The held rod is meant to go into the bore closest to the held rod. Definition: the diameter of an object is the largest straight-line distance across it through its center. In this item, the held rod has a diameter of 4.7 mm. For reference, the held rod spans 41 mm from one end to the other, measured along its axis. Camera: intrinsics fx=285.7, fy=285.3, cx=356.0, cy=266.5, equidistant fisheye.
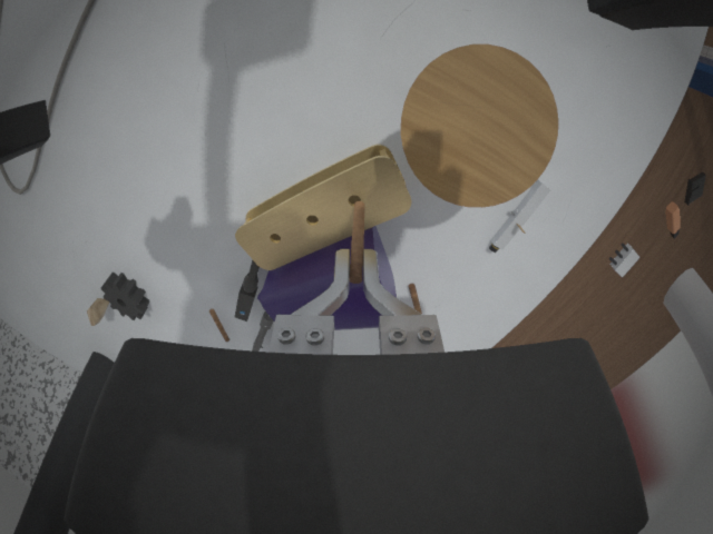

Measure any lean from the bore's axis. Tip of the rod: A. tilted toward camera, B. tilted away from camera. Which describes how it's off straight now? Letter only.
A
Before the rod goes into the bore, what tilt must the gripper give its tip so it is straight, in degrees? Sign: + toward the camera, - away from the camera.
-12°
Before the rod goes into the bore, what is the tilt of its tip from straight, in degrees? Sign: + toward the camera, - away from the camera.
+12°
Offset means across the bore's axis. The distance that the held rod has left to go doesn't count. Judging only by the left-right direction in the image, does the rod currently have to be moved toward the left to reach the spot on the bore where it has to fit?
Yes
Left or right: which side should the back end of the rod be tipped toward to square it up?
Right
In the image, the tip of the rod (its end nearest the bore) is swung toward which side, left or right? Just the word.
right
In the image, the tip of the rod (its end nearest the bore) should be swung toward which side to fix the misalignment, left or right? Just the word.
left
